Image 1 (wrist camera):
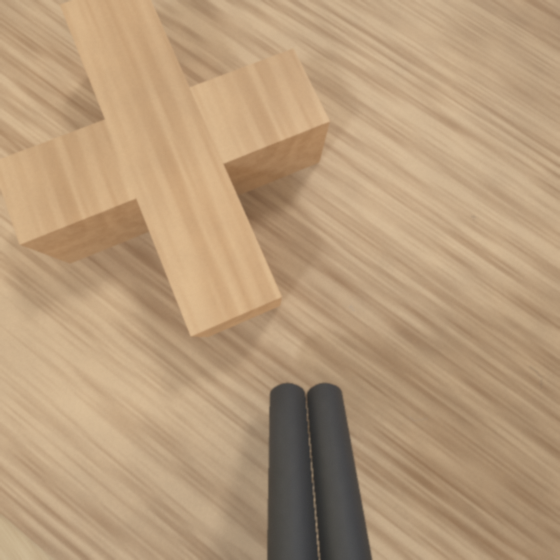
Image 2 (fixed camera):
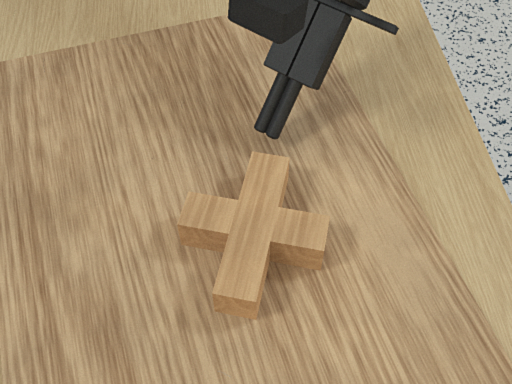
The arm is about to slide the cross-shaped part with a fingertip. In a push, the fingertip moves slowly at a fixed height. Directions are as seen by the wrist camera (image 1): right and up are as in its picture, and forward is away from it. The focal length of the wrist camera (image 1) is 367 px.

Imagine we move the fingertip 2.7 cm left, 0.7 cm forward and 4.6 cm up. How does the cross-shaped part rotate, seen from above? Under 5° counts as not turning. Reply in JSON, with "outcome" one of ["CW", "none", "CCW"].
{"outcome": "none"}

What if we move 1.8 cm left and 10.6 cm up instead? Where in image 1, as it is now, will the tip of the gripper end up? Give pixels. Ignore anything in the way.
(250, 64)

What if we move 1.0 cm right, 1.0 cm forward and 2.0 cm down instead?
(332, 438)

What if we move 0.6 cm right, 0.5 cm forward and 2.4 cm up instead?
(321, 315)
